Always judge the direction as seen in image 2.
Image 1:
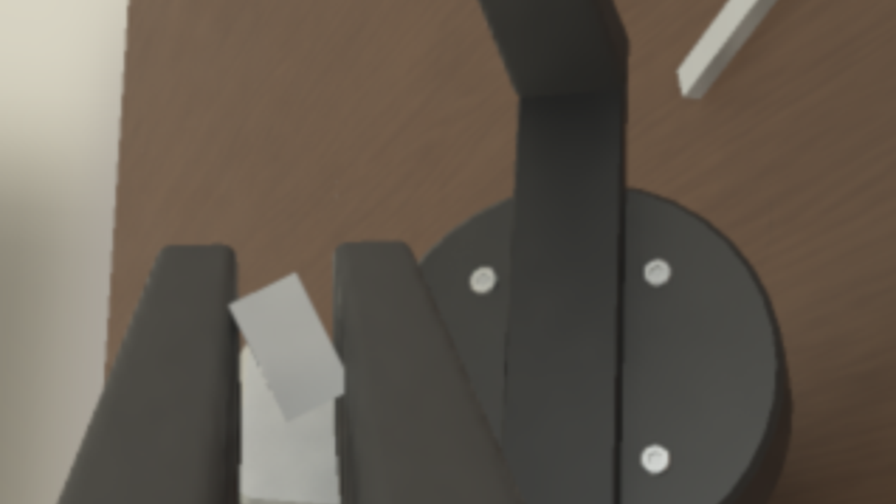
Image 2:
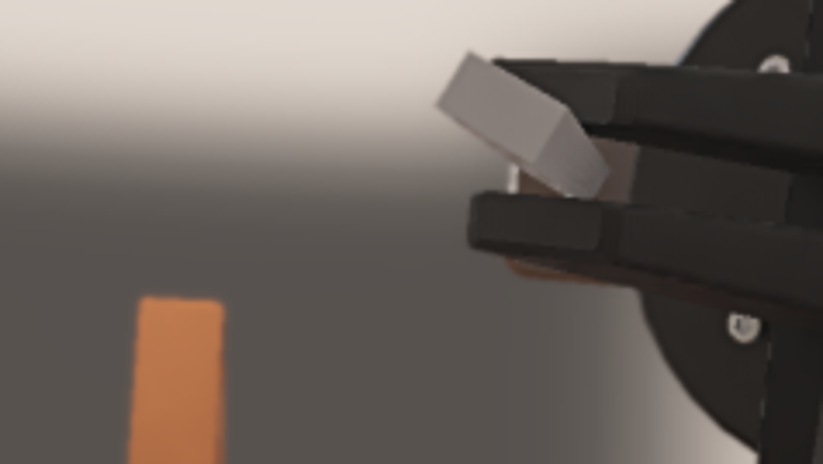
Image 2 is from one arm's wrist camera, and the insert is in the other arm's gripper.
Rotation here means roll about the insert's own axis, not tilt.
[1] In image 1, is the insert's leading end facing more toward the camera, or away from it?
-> away

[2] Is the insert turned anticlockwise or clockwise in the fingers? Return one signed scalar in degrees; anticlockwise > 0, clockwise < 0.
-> -25
